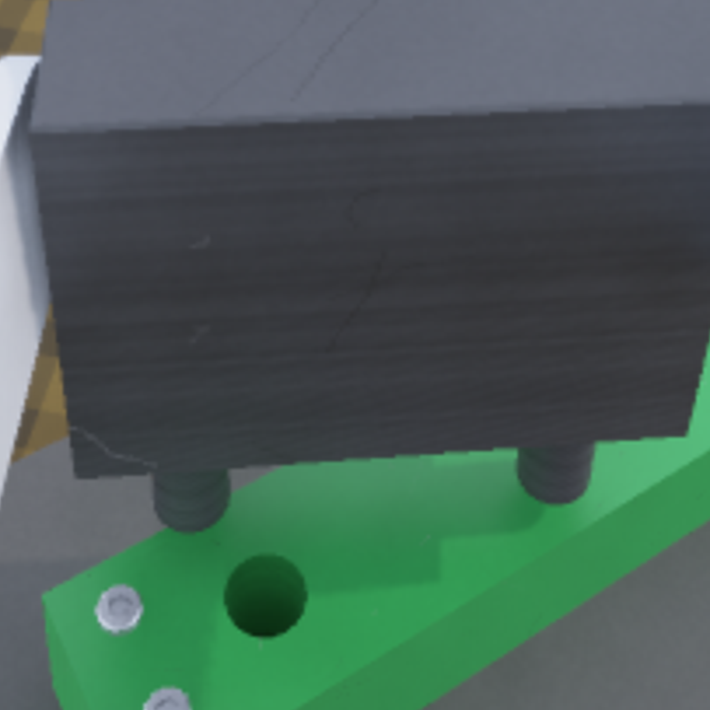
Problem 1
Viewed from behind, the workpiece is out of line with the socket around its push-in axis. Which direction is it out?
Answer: Clockwise
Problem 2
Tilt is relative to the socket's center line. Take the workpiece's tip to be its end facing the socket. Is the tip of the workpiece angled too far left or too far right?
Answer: Too far right
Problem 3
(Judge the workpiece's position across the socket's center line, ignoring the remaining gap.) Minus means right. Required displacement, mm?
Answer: -5 mm
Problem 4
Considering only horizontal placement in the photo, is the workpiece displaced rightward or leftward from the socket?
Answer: It's displaced leftward.
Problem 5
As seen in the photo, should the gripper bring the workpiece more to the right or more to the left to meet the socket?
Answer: It should bring it more to the right.
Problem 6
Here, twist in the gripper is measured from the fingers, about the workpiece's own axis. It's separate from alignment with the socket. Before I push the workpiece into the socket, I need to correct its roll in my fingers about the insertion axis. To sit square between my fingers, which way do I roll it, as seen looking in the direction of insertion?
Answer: Clockwise
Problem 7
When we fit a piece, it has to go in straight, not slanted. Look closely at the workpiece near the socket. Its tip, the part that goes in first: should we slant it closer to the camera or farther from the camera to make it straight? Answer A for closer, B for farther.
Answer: B
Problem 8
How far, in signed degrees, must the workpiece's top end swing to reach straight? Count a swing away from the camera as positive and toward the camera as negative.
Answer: -3°
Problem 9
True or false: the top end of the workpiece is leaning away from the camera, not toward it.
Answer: True
